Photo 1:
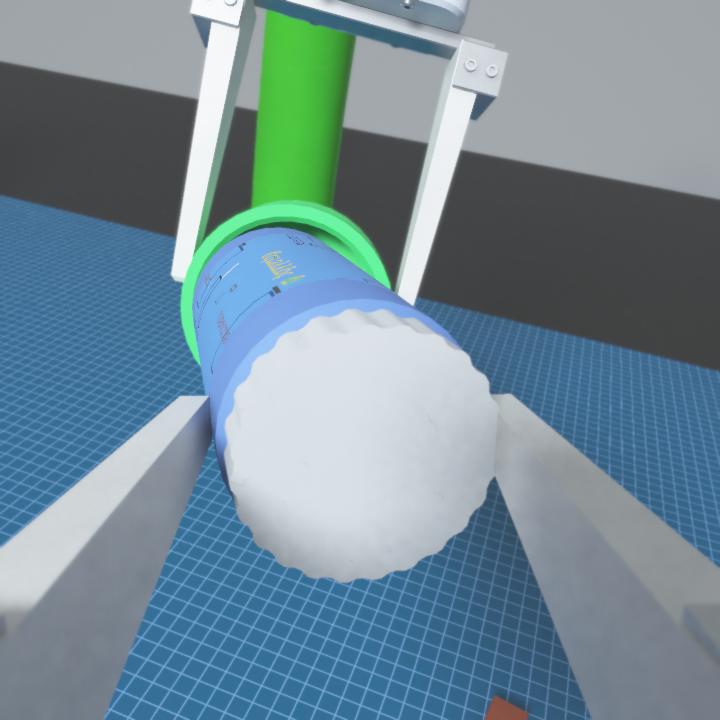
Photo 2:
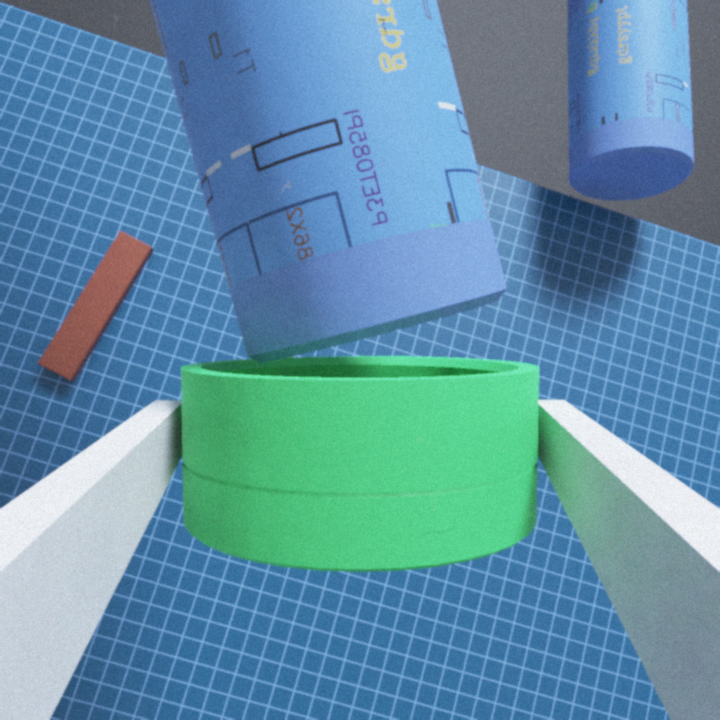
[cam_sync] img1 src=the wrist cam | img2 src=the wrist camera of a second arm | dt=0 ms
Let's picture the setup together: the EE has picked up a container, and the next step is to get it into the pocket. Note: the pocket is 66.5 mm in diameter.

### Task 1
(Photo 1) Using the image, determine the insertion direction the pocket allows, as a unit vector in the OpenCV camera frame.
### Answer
[-0.02, -0.27, 0.96]
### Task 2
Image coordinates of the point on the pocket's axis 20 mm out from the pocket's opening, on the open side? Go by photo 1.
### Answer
(282, 324)
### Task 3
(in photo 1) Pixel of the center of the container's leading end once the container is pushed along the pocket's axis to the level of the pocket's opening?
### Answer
(277, 304)
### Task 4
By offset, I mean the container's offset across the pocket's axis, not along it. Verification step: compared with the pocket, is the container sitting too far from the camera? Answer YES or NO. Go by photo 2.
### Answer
NO
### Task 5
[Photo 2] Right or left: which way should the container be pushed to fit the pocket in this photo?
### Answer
It should be pushed to the left.
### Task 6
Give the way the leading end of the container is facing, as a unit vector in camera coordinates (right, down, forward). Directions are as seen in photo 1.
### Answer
[-0.27, -0.31, 0.91]
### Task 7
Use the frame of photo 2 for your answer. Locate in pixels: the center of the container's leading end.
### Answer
(378, 330)
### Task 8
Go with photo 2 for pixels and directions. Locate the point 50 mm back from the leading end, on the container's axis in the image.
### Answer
(320, 108)
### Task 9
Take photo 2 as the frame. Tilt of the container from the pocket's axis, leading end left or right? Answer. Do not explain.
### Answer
right
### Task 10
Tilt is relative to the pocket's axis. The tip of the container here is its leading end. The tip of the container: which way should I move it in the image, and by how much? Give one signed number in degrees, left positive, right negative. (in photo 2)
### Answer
15°
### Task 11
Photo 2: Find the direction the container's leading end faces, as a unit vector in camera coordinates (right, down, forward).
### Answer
[0.25, 0.97, 0.06]
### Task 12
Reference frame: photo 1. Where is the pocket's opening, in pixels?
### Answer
(287, 312)
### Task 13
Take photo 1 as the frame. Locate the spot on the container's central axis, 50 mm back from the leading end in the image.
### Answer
(302, 350)
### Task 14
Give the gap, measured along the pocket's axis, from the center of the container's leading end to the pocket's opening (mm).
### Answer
7.8 mm
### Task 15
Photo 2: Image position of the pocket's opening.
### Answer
(359, 365)
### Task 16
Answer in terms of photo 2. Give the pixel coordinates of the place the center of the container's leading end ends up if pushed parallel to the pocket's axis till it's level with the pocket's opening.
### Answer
(378, 365)
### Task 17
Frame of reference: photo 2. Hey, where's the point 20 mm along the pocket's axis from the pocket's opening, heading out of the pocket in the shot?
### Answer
(359, 276)
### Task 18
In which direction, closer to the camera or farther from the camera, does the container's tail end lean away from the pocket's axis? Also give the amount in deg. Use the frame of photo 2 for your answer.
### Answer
closer, 1 degree
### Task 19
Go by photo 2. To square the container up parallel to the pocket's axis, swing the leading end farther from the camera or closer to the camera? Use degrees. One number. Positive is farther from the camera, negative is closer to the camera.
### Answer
-1
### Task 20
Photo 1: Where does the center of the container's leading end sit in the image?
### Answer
(275, 309)
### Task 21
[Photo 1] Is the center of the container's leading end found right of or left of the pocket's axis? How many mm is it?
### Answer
left, 3.4 mm
